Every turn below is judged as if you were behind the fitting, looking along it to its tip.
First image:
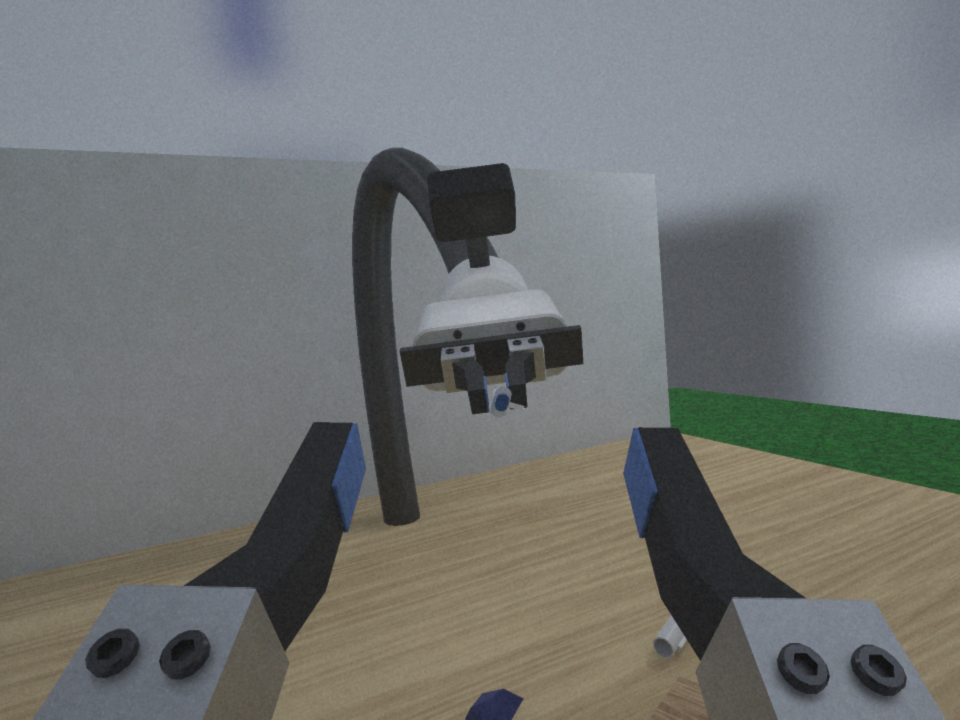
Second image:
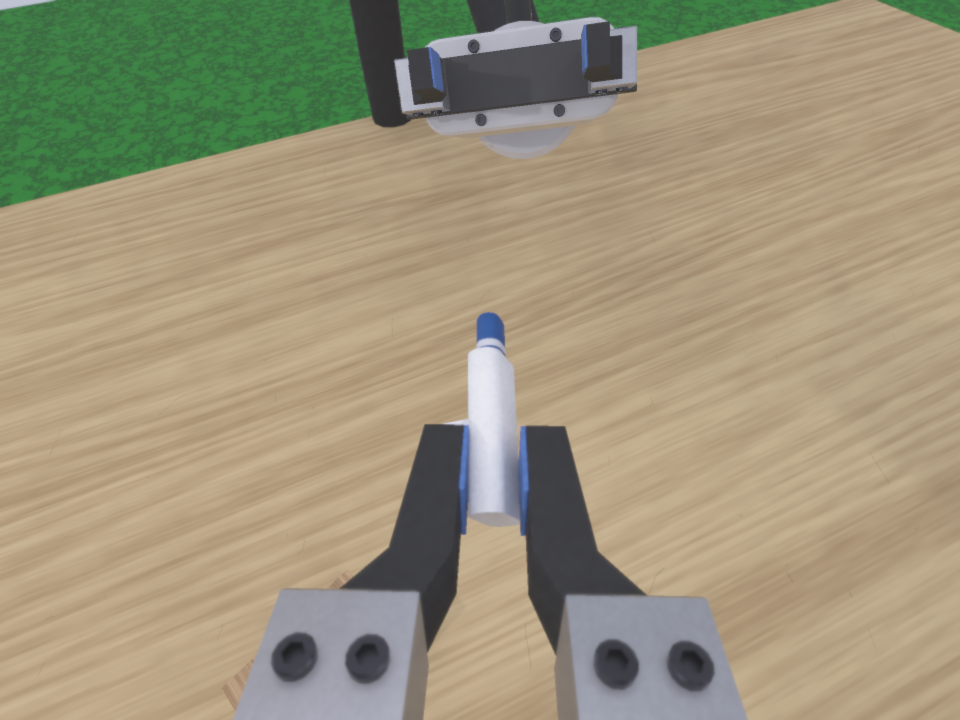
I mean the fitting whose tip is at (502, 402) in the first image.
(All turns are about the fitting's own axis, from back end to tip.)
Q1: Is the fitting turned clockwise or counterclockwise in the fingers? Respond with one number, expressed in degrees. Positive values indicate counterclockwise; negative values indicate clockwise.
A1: 23.0

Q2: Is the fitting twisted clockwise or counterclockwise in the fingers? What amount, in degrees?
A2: Counterclockwise, 23.0 deg
